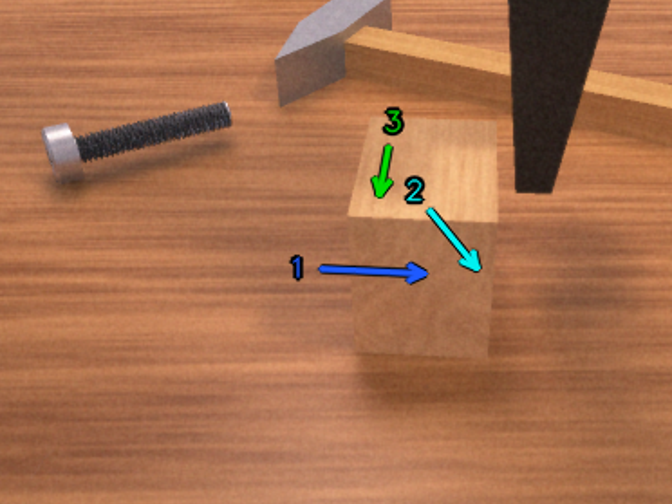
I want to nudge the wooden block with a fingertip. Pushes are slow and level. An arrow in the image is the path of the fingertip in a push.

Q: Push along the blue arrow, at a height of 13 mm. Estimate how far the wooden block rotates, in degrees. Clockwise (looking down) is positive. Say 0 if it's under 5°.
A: 0
